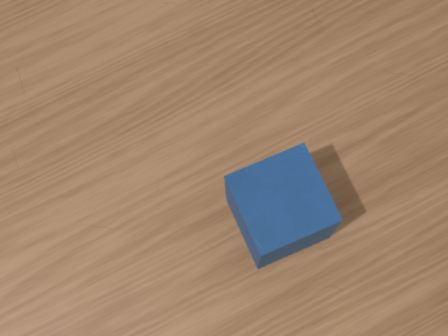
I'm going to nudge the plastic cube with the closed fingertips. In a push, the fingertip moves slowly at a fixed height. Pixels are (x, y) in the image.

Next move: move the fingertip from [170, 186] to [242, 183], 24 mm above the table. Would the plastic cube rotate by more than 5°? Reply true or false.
true
